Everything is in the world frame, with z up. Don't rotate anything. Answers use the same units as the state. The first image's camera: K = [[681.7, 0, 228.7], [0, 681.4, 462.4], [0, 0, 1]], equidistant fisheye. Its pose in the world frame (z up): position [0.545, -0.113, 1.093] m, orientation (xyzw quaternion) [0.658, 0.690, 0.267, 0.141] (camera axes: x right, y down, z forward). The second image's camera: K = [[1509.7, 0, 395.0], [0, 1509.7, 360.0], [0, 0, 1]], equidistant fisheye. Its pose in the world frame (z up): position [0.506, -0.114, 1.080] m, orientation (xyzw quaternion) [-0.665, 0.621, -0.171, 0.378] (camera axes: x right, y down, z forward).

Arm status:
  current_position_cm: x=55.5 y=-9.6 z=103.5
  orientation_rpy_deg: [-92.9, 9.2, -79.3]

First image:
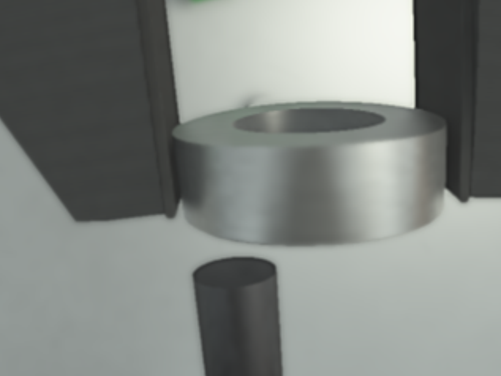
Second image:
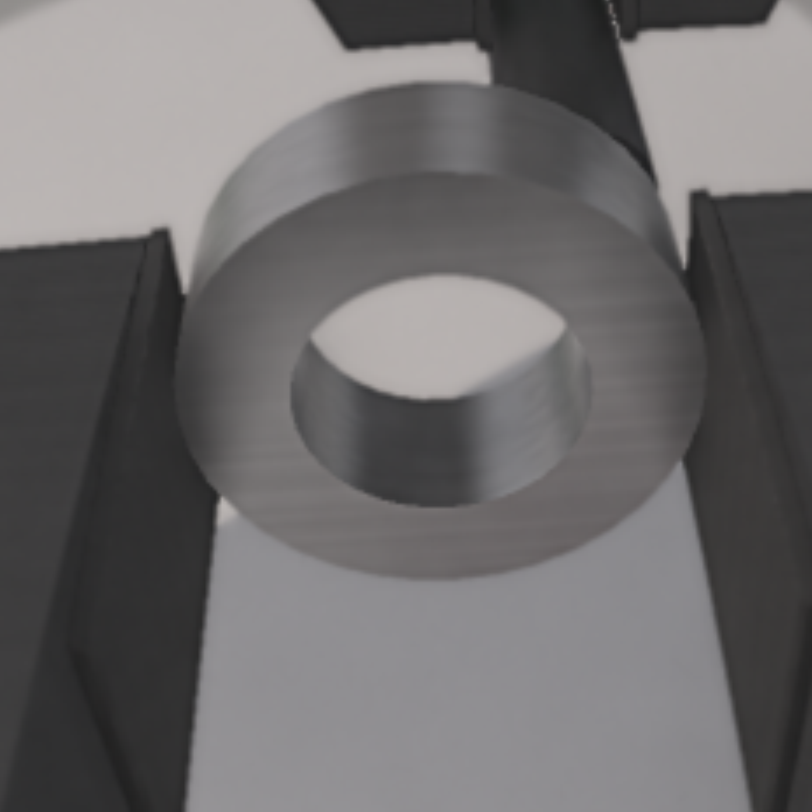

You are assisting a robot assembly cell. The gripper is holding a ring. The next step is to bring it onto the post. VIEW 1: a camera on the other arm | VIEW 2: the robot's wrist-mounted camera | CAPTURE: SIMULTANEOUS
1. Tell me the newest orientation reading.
[-92.9, 9.2, -79.3]
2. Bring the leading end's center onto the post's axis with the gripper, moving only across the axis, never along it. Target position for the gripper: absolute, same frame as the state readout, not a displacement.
x=55.6 y=-10.3 z=103.5
